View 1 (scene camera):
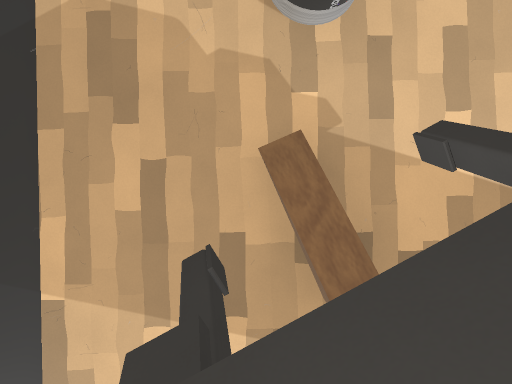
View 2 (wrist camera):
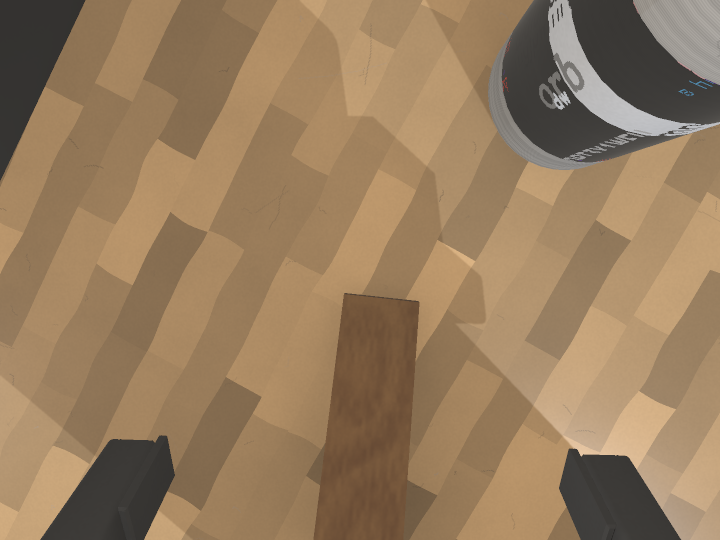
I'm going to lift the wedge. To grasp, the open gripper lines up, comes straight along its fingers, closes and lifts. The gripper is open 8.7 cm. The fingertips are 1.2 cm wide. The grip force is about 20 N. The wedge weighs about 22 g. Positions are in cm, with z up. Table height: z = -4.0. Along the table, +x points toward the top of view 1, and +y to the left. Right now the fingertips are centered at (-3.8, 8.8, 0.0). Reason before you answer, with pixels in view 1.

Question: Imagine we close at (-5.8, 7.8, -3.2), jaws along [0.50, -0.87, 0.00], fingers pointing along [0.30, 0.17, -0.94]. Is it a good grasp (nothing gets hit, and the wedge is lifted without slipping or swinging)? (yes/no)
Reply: Open fingertips: (248, 289) and (409, 197)
Their height above the table: 0.8 cm
Way in: clear.
The fingers overlap it by 3.0 cm from their tips.
Width at the pads: 2.3 cm
Once gripped, the pads press on it head-on.
Weight: about 22 g
Center of mass: (325, 238)
The pads can hold that.
Answer: yes
